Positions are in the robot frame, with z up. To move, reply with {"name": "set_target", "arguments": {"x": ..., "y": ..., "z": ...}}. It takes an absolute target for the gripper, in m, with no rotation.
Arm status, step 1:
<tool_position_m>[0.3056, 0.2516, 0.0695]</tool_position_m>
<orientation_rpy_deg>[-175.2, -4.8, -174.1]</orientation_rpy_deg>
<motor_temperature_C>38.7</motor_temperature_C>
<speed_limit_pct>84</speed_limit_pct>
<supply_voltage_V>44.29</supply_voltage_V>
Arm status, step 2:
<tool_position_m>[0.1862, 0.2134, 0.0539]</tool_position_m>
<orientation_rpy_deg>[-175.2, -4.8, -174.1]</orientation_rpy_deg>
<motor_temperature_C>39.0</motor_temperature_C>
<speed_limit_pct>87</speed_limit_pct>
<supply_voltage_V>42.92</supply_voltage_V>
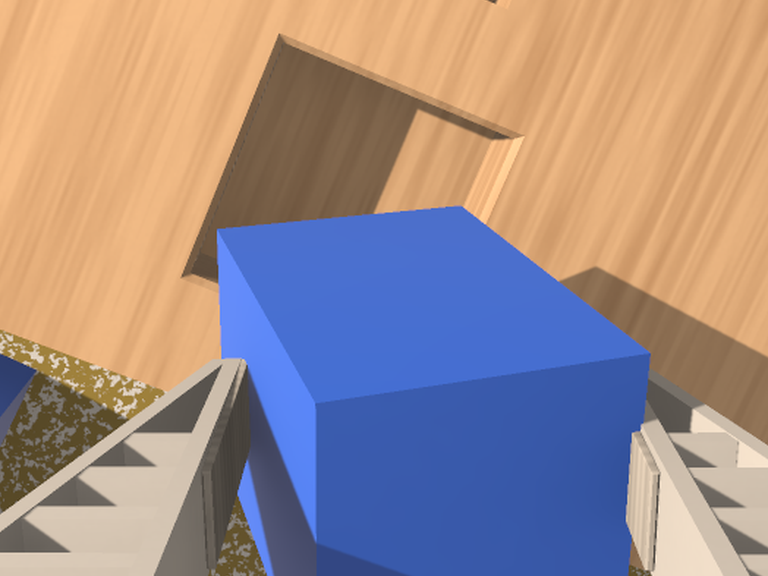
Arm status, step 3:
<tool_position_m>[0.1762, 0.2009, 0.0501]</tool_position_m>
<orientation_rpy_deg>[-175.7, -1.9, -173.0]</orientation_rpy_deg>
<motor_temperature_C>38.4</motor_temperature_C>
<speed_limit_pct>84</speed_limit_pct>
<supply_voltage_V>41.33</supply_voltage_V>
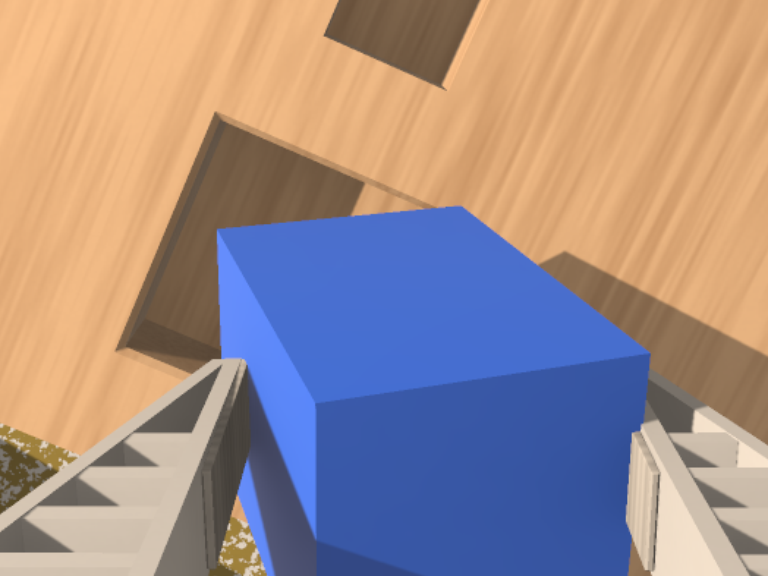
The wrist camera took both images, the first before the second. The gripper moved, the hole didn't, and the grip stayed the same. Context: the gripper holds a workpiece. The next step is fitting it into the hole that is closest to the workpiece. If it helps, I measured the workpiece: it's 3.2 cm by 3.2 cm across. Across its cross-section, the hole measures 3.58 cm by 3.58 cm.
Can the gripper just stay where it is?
{"name": "set_target", "arguments": {"x": 0.1762, "y": 0.2009, "z": 0.0501}}
